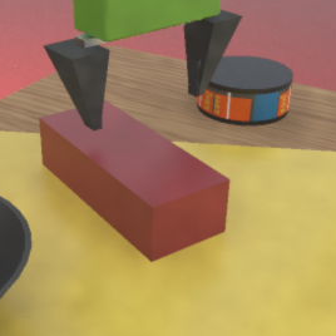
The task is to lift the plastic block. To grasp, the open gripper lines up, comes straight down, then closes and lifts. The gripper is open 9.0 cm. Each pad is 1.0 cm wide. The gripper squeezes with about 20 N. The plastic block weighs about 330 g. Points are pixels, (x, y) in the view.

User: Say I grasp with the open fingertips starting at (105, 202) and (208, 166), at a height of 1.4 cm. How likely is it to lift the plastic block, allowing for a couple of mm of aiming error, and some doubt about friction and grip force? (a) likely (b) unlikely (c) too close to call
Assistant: c
